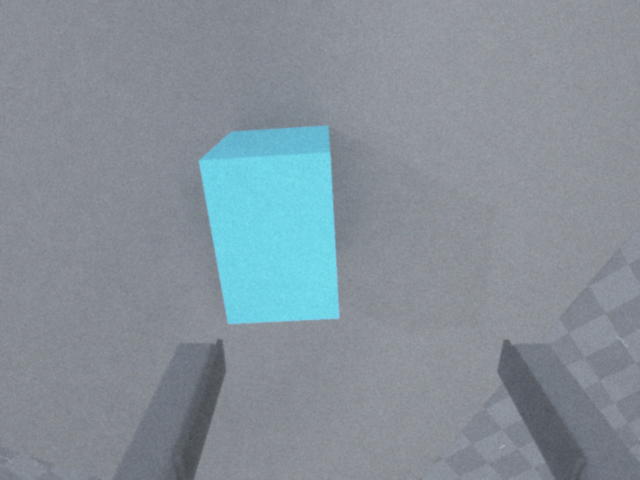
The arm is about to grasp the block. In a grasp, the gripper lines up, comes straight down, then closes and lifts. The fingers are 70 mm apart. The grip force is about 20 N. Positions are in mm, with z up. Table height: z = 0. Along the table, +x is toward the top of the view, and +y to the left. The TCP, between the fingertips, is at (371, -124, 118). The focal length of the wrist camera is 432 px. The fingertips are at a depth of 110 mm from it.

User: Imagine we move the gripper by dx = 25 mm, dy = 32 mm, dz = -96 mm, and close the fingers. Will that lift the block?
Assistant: Yes
